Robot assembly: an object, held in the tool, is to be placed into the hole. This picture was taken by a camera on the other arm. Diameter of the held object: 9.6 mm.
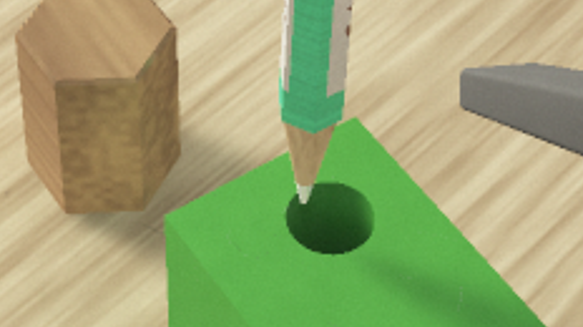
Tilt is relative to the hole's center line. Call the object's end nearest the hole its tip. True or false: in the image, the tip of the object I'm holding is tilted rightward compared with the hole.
False
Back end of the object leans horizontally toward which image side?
Right
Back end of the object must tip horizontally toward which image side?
Left
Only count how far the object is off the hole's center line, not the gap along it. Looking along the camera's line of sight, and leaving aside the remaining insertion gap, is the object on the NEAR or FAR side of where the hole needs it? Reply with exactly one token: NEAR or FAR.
NEAR
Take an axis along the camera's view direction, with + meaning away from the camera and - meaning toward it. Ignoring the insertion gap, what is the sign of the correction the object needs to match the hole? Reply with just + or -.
+
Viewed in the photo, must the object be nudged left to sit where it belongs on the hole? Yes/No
No
